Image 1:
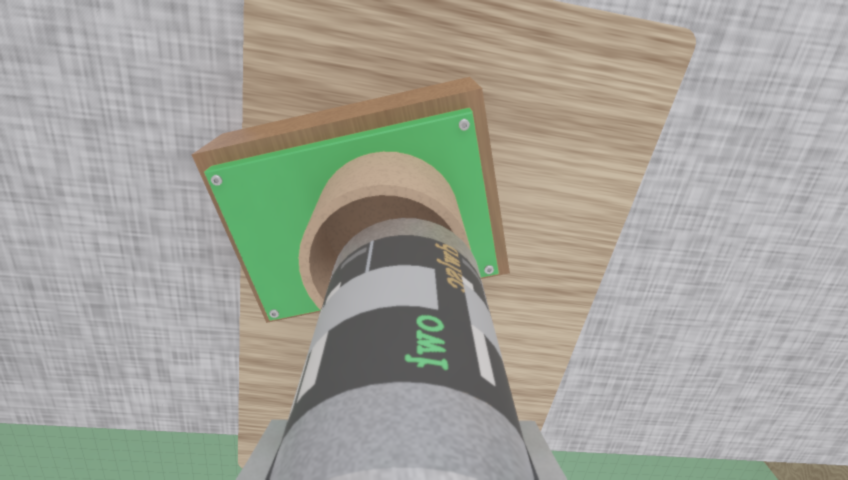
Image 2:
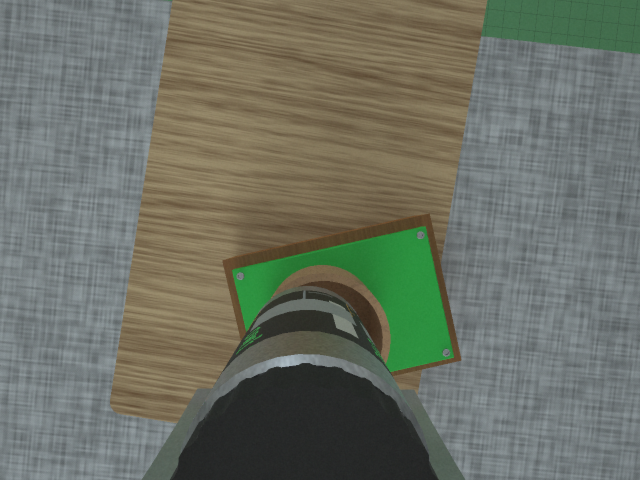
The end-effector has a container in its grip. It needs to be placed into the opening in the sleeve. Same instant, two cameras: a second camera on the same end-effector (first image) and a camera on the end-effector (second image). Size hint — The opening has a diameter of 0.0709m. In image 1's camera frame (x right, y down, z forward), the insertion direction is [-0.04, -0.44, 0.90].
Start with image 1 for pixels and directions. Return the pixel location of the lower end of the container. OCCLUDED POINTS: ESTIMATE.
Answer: [406, 283]
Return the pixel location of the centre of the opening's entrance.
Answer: [385, 266]
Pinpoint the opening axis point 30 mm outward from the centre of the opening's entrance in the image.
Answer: [383, 302]
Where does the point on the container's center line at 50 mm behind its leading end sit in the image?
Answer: [405, 358]
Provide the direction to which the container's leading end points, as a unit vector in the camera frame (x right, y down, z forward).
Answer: [-0.02, -0.44, 0.90]
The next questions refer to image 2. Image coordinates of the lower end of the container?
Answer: [307, 342]
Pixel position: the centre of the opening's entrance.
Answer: [323, 339]
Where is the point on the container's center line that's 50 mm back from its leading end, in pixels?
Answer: [306, 376]
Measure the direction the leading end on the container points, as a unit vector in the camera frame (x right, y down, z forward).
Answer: [-0.03, -0.03, 1.00]
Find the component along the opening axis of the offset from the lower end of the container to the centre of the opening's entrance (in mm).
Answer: 12 mm
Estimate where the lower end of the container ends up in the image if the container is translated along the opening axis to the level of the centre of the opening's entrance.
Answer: [307, 336]
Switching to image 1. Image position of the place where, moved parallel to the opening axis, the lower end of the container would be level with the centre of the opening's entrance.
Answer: [406, 269]
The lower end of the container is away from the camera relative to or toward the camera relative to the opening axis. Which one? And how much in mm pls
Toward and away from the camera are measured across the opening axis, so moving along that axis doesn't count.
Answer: Away, 2 mm
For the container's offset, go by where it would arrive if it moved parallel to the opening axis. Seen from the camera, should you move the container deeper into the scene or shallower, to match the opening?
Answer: Shallower
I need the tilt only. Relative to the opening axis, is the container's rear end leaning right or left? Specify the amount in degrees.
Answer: Left, 1 degree
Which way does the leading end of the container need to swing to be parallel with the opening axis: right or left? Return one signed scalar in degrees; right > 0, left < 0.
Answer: -1
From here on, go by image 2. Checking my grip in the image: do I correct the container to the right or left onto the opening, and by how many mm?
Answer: Right, 9 mm
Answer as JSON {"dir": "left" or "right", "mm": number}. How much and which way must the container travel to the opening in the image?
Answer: {"dir": "right", "mm": 9}
